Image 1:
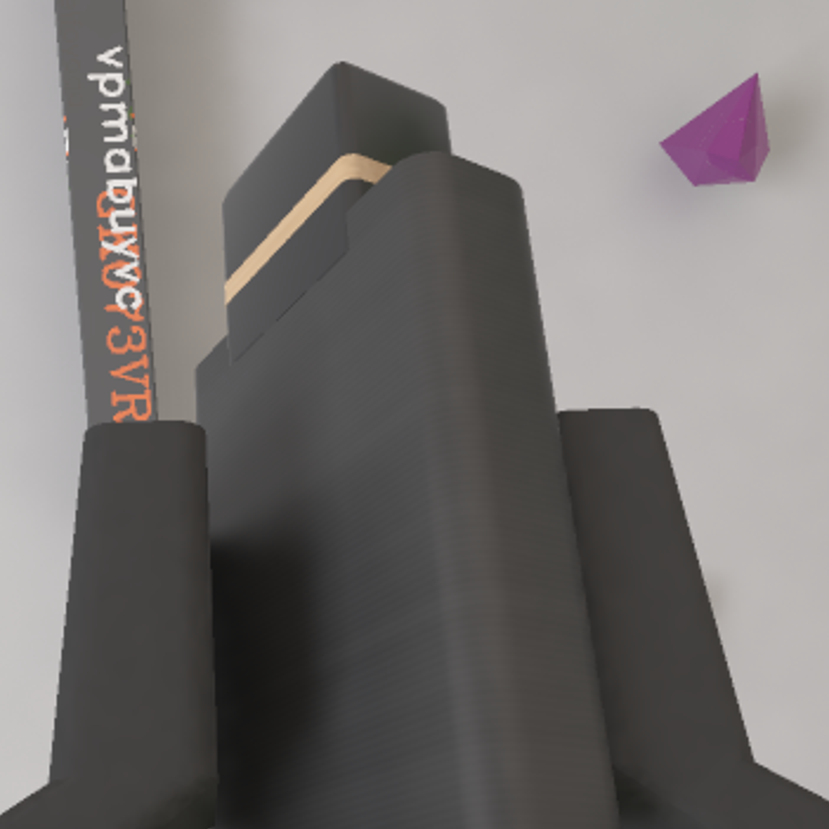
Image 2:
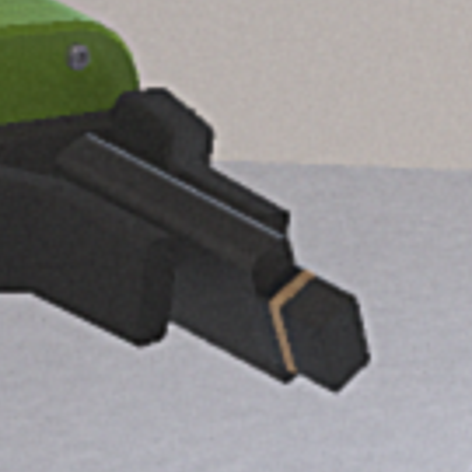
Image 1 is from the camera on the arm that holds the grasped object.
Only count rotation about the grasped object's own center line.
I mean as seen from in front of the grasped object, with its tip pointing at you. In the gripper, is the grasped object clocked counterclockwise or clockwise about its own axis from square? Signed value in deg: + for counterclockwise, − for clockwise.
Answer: 28
